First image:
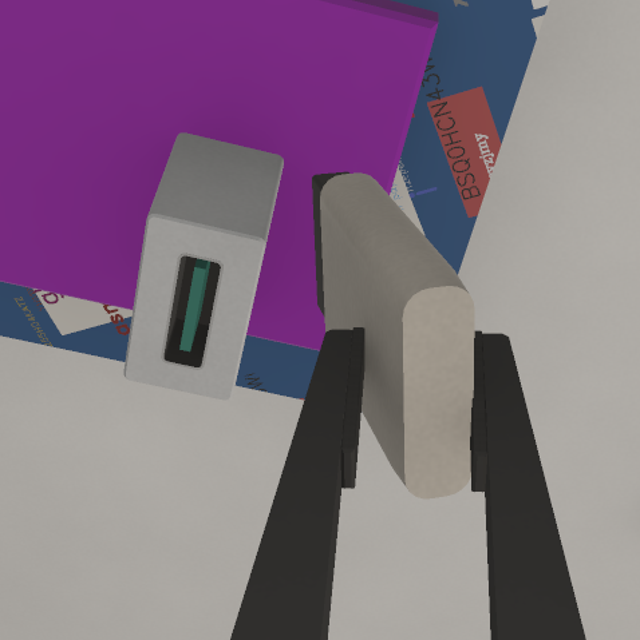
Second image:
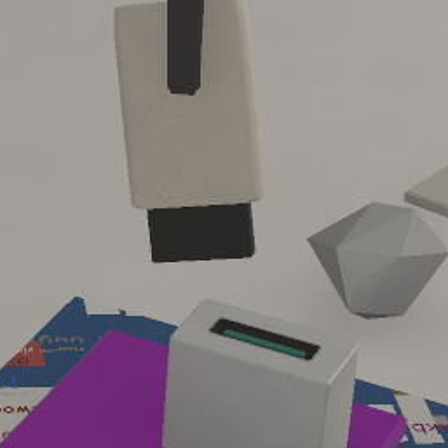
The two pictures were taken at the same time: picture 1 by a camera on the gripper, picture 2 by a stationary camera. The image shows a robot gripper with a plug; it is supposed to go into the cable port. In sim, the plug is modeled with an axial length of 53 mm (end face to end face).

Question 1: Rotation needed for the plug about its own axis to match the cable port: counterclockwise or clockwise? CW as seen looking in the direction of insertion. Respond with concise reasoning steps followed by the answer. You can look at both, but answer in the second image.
Across its tip, its midline runs from (154, 260) to (253, 255)
Matched to the cable port, that would run from (158, 258) to (250, 257)
So it's rolled about 13° counterclockwise
So: Clockwise
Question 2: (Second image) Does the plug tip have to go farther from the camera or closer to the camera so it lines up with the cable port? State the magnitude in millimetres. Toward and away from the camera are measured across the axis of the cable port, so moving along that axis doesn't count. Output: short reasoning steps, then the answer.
The second image: tip at (203, 258), cable port at (264, 339)
The first image: tip at (333, 240), cable port at (191, 313)
Let g be the gap along the axis, d the offset away from the second image's camera, and s the offset to the right in the second image
s ≈ -13.3 mm
In the second image it looks 15.3 mm out along the axis: 0.85 g + 0.52 d + 0.01 s = 15.3
In the first image it looks 16.9 mm across the axis (right is positive): 0.91 d + 0.41 s = 16.9
Solving: g = 3.1 mm, d = 24.6 mm
So: Closer, 24.6 mm
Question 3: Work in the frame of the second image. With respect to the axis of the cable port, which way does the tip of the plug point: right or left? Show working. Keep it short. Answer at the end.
Tip at (203, 258)
30 mm back along its center line: (189, 114)
If it were straight, that would be at (214, 127)
The difference has a component of 26.9 px left
At about 5.03 px/mm, that's 26.9 / 5.03 = 5.3 mm
Its rear end leans asin(5.3 / 30) = 10° that way, so its tip points right
So: Right
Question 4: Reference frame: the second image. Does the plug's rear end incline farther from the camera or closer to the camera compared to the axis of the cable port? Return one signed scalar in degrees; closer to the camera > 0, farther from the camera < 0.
-19
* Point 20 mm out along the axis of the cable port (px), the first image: (168, 393)
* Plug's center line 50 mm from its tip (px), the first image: (430, 383)
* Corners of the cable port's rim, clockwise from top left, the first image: (181, 254), (221, 263), (200, 368), (163, 360)
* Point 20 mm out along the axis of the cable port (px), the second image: (273, 250)
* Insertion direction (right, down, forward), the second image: [0.01, 0.88, 0.48]
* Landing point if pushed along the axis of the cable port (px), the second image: (202, 270)
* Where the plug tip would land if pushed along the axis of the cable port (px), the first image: (335, 229)
